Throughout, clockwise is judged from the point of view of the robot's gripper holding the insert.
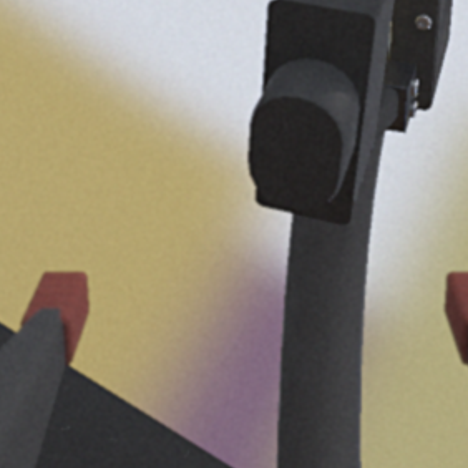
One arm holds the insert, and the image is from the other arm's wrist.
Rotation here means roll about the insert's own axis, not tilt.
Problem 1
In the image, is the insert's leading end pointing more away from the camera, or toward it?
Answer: Toward
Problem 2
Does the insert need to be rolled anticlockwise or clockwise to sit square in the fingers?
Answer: Clockwise
